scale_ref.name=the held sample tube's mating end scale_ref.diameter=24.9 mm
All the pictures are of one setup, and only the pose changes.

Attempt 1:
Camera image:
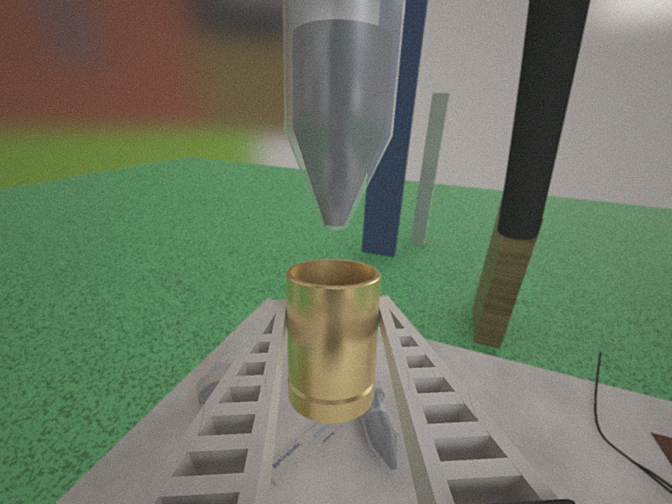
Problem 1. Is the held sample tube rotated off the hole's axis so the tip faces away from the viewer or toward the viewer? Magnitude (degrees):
5.4 degrees away

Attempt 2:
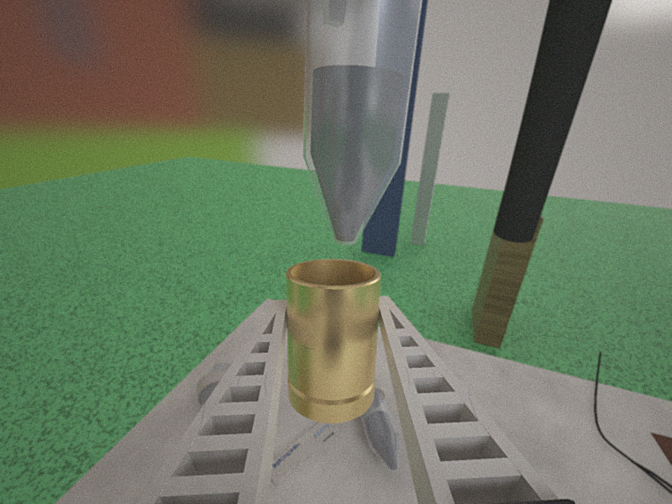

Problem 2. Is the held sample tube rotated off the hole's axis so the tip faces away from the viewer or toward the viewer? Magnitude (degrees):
6.6 degrees away

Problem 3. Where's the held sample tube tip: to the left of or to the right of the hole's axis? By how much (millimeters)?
3.2 mm right

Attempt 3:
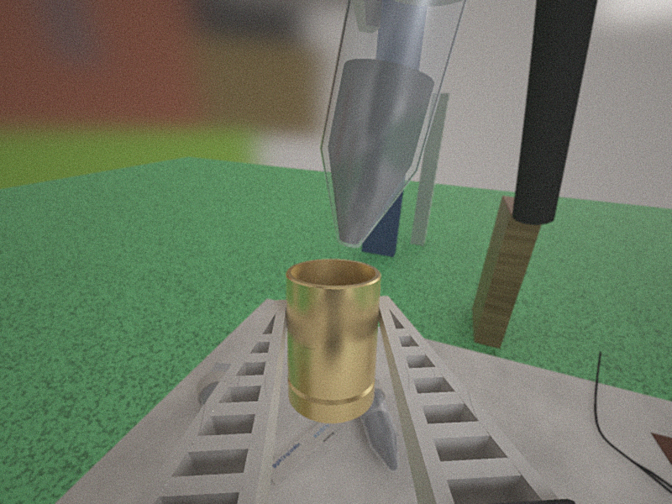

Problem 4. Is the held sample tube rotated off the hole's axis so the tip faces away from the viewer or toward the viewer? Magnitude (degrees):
3.8 degrees away

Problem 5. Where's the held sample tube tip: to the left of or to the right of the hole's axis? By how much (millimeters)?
4.1 mm right

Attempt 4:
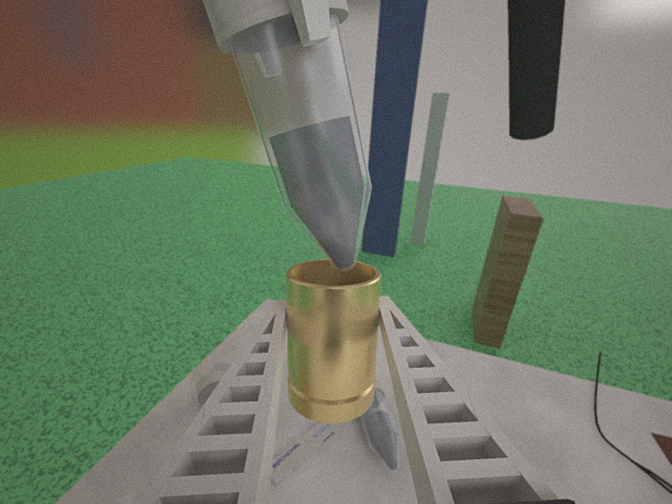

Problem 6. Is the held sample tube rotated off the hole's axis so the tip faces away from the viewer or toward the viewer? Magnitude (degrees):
12.2 degrees away

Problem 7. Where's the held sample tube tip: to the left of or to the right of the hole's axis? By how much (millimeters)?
3.7 mm right

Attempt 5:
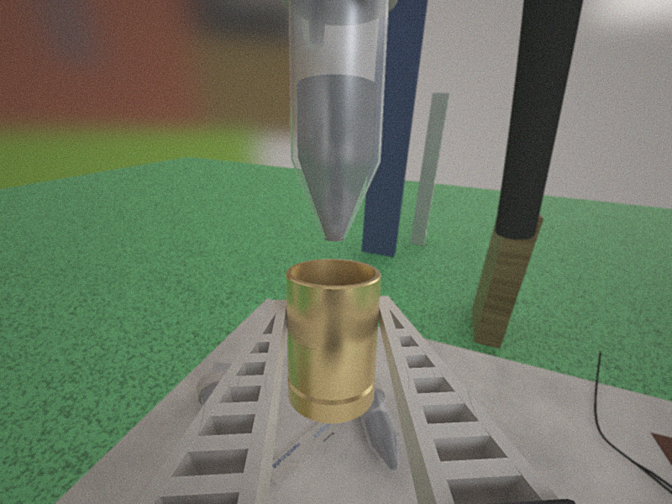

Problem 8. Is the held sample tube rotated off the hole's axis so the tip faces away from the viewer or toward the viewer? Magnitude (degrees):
0.0 degrees

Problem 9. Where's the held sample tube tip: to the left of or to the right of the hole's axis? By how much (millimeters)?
0.0 mm

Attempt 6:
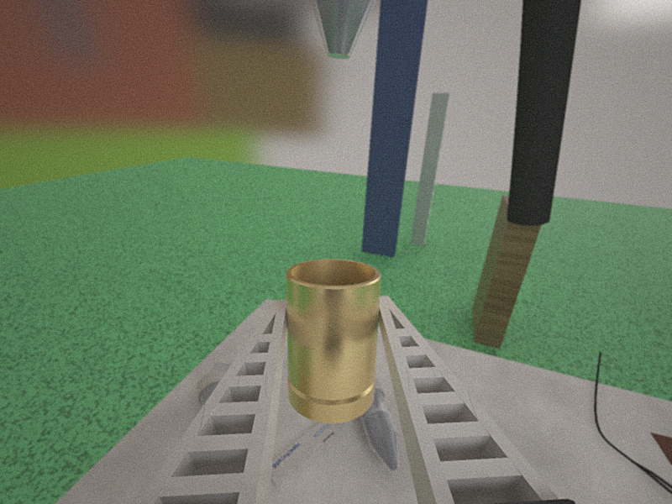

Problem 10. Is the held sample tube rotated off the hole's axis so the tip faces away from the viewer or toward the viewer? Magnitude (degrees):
7.4 degrees away

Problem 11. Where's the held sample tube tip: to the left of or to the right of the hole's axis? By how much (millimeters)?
0.2 mm right

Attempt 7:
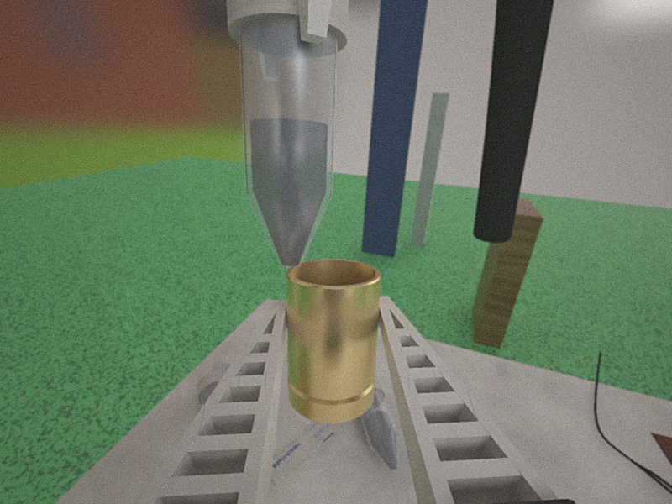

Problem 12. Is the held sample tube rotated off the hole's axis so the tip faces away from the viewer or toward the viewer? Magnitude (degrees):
2.2 degrees away

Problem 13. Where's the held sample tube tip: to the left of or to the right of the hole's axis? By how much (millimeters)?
13.4 mm left

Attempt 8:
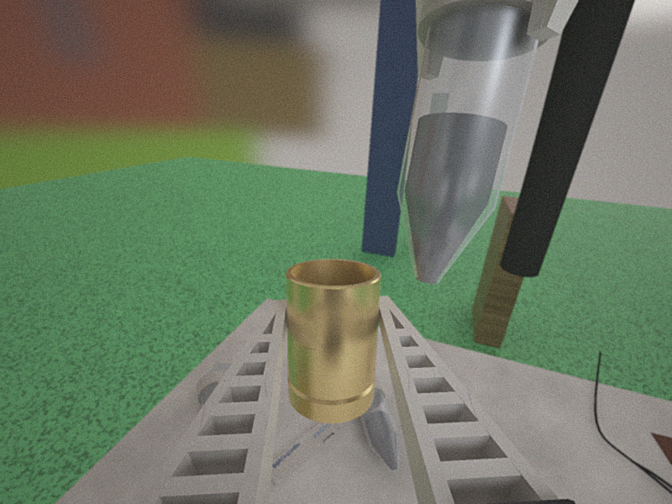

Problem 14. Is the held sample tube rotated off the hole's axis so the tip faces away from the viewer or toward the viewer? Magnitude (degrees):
2.9 degrees toward

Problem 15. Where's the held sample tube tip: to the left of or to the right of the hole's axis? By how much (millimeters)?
26.9 mm right
